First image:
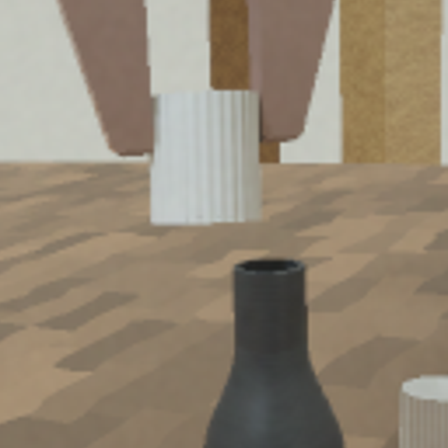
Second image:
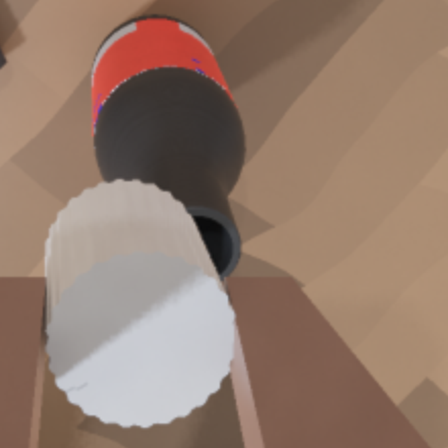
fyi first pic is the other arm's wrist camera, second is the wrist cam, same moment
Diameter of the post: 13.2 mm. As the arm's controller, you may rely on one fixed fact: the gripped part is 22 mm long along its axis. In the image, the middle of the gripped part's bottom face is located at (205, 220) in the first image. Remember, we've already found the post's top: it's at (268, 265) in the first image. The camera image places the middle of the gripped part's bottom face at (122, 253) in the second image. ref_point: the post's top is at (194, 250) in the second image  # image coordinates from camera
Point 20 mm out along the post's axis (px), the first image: (266, 153)

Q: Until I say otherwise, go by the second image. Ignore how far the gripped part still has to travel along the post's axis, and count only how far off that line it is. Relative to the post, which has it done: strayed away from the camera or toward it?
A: toward

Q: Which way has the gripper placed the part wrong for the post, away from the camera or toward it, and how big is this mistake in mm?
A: Toward the camera, 6.1 mm.
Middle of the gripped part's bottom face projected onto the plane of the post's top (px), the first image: (207, 265)

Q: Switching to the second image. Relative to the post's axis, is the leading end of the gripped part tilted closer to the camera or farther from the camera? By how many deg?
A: Farther, 7°

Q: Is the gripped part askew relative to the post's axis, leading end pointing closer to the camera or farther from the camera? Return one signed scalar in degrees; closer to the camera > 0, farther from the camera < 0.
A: -7
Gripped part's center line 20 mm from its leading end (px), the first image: (203, 108)

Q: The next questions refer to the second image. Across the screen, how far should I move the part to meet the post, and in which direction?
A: 9.3 mm to the right
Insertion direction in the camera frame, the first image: [0.06, 0.97, 0.24]

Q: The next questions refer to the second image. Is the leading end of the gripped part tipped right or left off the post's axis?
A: Left
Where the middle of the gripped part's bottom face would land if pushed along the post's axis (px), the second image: (120, 222)
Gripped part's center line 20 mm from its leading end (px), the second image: (139, 330)
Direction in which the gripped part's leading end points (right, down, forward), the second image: [-0.06, -0.21, 0.98]

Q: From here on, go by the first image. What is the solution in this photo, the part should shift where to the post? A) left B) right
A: B
